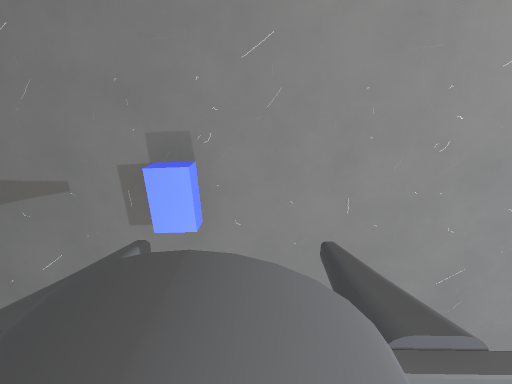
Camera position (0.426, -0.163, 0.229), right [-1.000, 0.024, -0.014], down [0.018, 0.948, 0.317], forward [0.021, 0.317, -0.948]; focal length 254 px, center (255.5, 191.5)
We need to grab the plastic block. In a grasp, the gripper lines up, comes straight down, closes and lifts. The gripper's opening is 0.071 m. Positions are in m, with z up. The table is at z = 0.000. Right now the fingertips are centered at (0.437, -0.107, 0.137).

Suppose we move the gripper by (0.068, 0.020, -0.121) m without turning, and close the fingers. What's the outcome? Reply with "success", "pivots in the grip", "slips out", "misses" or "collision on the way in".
success
